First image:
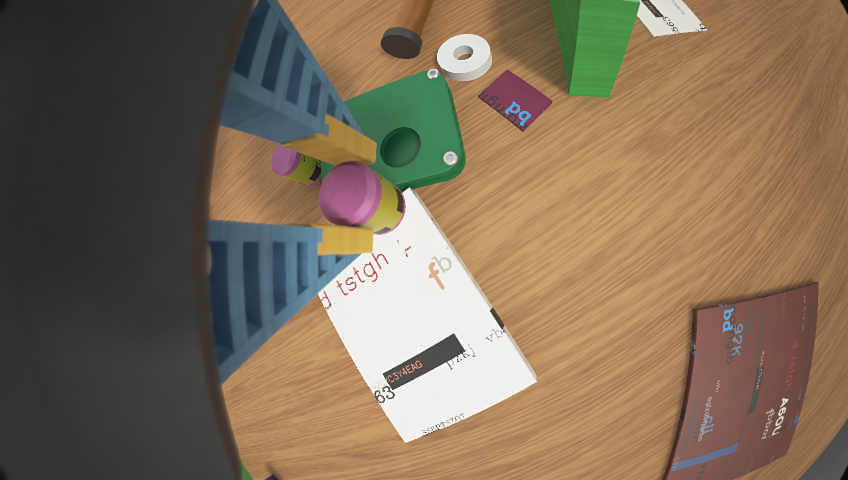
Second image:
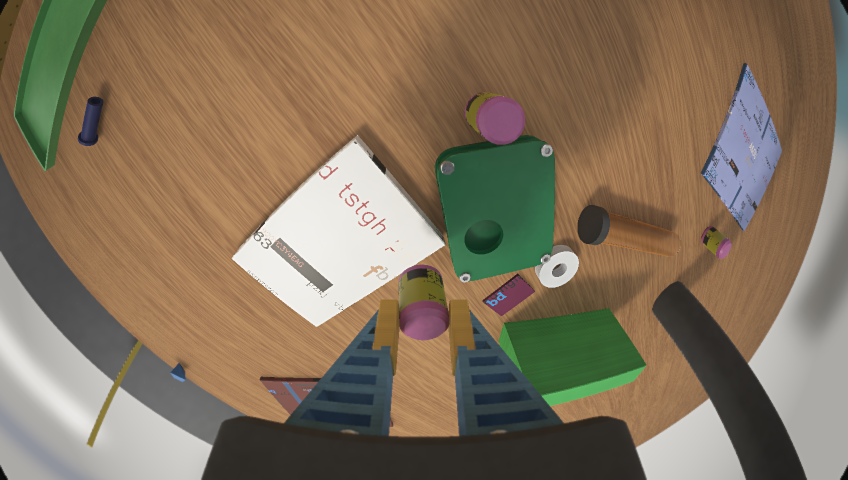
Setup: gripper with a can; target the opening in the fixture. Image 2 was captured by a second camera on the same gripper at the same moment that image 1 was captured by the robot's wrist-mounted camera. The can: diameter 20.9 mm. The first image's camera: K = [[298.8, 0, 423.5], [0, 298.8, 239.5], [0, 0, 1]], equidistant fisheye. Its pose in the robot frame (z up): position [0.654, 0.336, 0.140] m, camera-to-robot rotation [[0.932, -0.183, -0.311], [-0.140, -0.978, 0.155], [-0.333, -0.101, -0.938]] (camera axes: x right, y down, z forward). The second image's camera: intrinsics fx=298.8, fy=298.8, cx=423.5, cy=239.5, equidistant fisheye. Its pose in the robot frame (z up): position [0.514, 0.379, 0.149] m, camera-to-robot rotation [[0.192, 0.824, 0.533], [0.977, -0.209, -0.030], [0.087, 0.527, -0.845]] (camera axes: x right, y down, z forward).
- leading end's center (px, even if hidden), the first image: (382, 209)
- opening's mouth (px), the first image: (399, 146)
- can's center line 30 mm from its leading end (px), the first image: (343, 191)
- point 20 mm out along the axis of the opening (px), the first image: (381, 130)
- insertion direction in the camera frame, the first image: [0.33, 0.10, 0.94]
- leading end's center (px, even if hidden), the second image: (420, 278)
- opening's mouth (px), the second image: (484, 237)
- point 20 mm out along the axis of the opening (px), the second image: (494, 258)
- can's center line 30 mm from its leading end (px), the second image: (425, 327)
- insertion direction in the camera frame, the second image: [-0.09, -0.53, 0.85]
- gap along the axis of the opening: 24.6 mm
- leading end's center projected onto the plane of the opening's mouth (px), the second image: (416, 250)
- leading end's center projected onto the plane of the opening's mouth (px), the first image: (406, 219)
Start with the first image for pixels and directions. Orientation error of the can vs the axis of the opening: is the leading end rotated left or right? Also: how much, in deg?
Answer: left, 3.5°
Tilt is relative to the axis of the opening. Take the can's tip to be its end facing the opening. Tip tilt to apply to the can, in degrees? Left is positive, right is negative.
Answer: -3.5°
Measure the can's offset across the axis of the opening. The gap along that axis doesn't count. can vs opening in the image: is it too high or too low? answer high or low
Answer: low
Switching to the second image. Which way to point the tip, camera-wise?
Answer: Away from the camera.
